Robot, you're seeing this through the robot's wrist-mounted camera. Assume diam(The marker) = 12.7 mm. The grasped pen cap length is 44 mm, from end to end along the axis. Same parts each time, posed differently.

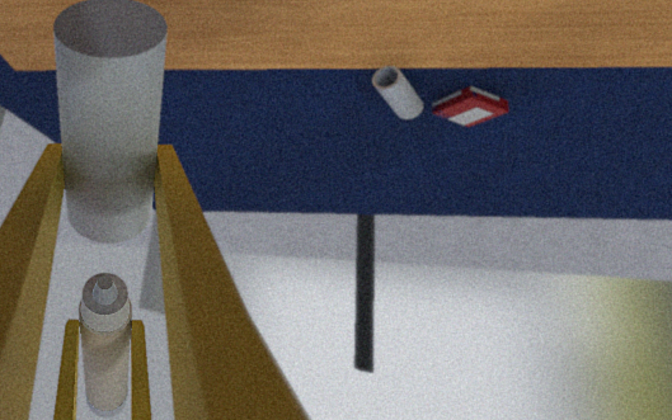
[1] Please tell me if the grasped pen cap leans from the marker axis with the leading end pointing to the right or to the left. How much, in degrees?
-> 0°
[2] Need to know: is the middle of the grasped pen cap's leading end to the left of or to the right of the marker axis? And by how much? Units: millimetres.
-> Right, 1.2 mm
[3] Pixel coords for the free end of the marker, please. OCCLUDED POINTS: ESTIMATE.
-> [104, 282]

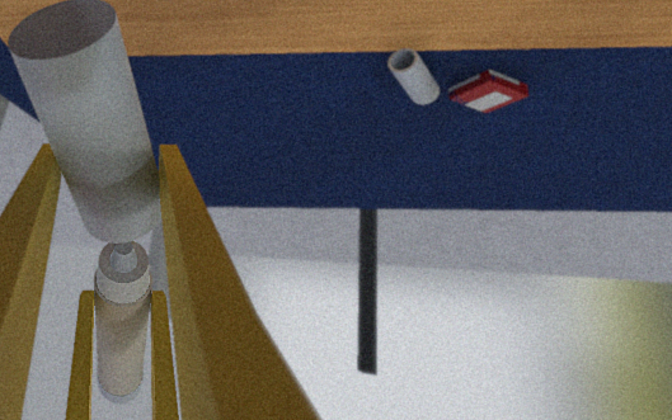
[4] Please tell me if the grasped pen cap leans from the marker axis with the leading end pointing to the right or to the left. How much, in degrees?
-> Right, 14°
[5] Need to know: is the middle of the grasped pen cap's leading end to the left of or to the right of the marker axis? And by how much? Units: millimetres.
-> Left, 0.2 mm
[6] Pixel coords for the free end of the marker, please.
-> [123, 247]

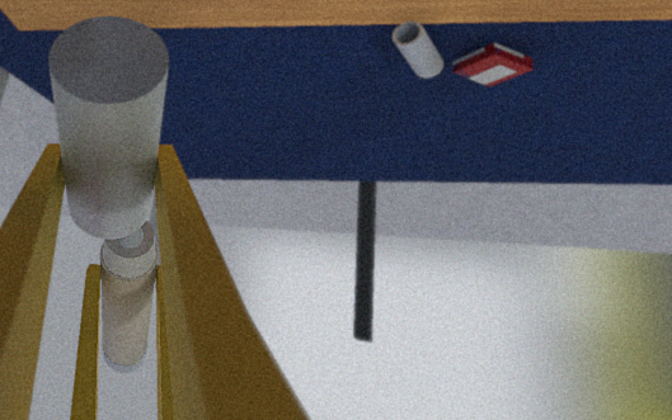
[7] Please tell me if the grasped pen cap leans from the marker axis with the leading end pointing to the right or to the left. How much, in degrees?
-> 0°
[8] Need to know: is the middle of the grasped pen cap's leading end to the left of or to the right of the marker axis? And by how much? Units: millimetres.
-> Left, 4.6 mm
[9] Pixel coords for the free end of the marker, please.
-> [130, 223]

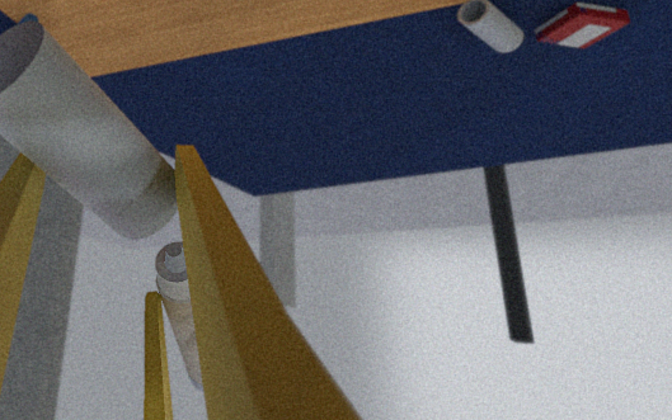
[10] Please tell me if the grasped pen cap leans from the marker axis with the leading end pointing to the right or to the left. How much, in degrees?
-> Right, 20°
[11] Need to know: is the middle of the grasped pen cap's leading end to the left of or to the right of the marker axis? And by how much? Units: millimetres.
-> Left, 2.8 mm
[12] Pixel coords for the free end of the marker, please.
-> [173, 249]

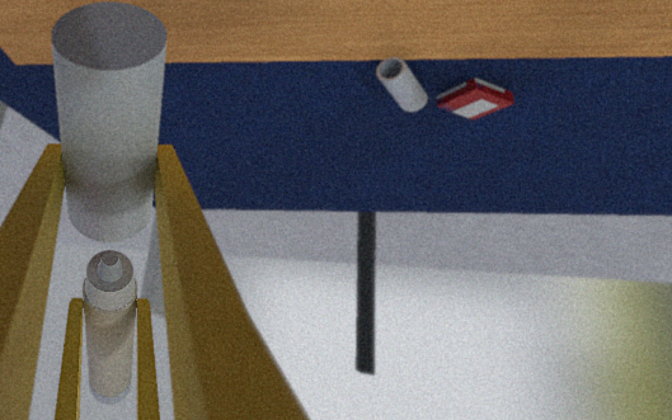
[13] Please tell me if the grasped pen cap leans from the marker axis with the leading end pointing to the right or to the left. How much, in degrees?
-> 0°
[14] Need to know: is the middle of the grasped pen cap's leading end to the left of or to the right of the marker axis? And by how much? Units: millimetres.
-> 0.0 mm
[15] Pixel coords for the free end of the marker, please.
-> [109, 258]

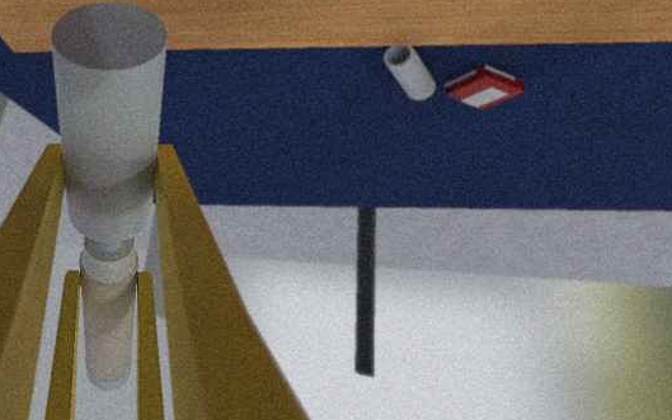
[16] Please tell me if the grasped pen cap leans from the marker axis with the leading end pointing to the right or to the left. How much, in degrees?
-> 0°
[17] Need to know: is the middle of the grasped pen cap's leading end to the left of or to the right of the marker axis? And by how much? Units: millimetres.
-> Right, 0.1 mm
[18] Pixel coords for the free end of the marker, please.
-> [109, 226]

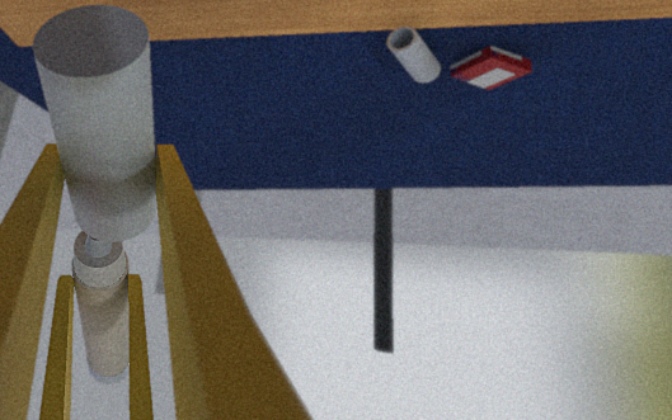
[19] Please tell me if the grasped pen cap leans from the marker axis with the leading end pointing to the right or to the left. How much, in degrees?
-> Right, 3°
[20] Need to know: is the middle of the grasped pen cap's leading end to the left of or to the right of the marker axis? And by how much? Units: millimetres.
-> Right, 4.4 mm
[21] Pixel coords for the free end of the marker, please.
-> [97, 233]

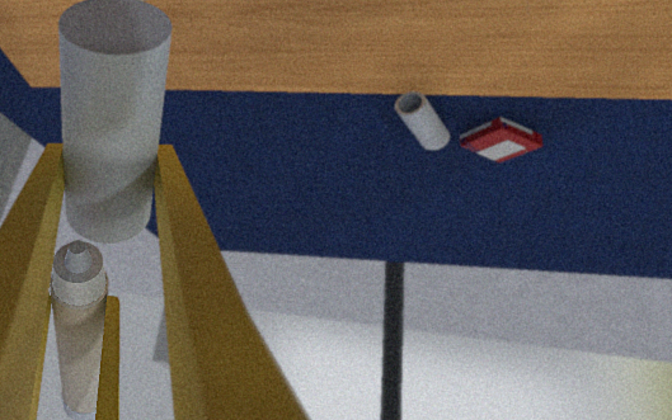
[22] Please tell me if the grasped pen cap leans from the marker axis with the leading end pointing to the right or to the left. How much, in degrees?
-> Left, 1°
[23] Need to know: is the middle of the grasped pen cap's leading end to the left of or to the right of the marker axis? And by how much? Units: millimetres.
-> Right, 6.7 mm
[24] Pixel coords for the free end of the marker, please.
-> [77, 246]
